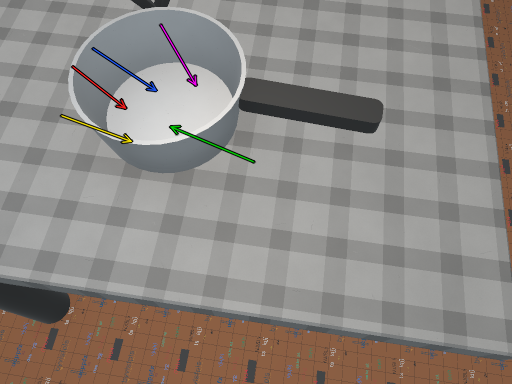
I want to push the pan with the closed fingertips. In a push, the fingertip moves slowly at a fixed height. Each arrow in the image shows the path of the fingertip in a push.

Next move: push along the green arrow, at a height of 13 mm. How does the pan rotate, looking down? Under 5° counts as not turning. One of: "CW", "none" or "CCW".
CW

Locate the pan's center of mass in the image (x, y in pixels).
[174, 100]
